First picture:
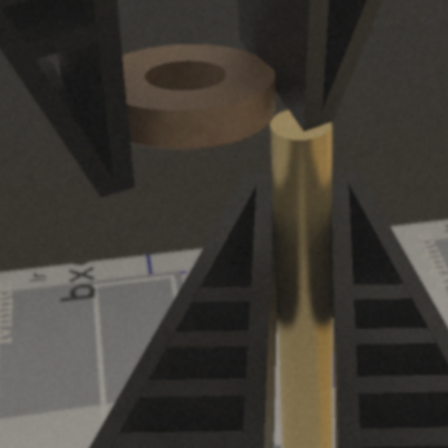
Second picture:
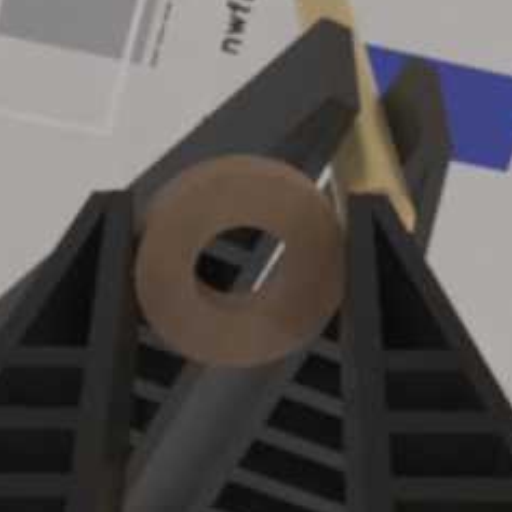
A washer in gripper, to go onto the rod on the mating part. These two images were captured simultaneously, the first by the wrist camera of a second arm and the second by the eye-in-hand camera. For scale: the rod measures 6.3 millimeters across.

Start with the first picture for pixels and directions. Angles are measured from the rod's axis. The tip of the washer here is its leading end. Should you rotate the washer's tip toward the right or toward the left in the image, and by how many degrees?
Toward the right, 2°
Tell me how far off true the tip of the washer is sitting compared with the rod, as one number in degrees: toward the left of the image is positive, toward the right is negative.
2°
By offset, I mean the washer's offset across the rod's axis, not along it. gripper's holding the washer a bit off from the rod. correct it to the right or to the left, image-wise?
to the right
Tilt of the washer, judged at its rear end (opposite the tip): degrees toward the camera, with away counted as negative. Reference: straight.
-7°
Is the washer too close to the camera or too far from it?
Too close
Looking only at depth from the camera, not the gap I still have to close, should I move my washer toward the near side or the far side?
Toward the far side.
